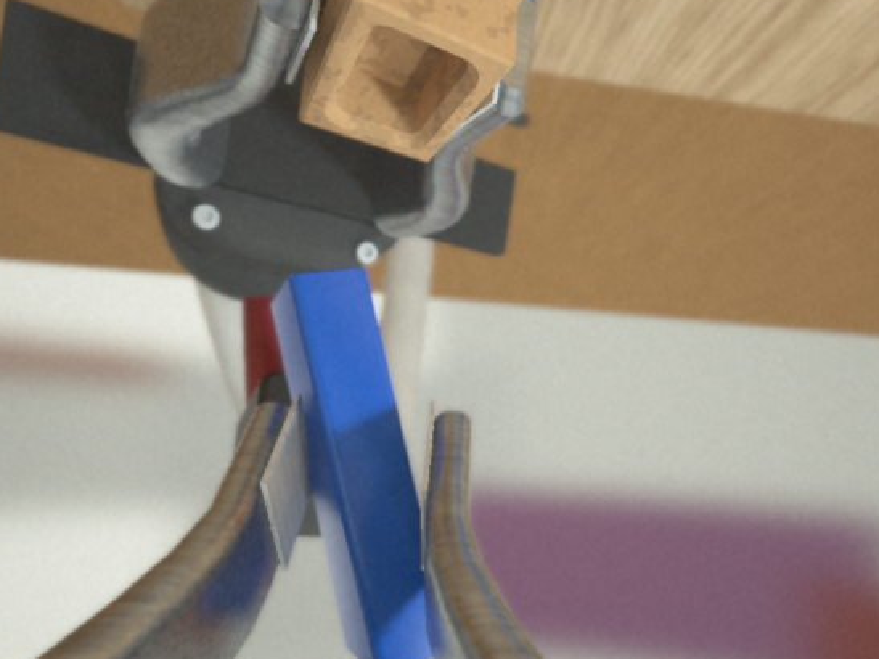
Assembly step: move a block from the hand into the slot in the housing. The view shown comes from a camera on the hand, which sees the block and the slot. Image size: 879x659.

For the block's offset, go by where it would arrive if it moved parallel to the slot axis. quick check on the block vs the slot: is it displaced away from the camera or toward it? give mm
away from the camera, 19.6 mm
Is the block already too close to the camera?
No
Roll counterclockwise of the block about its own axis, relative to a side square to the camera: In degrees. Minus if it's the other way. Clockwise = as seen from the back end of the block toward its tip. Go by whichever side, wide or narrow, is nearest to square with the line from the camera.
-15
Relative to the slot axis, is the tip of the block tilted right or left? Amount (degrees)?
Left, 17°
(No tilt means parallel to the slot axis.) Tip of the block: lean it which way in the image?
Right
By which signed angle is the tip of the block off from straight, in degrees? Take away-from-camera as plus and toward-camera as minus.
-4°
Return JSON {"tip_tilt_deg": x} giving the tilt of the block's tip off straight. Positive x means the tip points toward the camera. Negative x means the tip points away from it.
{"tip_tilt_deg": 4}
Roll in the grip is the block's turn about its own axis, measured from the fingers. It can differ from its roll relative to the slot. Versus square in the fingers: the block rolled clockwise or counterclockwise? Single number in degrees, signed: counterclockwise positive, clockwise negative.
-26
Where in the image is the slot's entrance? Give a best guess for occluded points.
[397, 96]
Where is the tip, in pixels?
[316, 285]
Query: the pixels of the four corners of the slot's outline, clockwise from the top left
[375, 30], [473, 72], [414, 145], [331, 117]
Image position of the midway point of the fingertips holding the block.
[369, 441]
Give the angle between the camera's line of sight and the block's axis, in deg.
77°
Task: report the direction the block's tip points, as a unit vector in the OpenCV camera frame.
[-0.23, -0.97, 0.05]
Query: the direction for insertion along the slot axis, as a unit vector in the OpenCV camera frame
[0.04, -0.98, 0.20]
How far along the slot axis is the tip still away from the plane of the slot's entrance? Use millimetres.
18.0 mm
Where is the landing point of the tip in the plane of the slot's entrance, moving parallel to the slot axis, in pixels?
[328, 167]
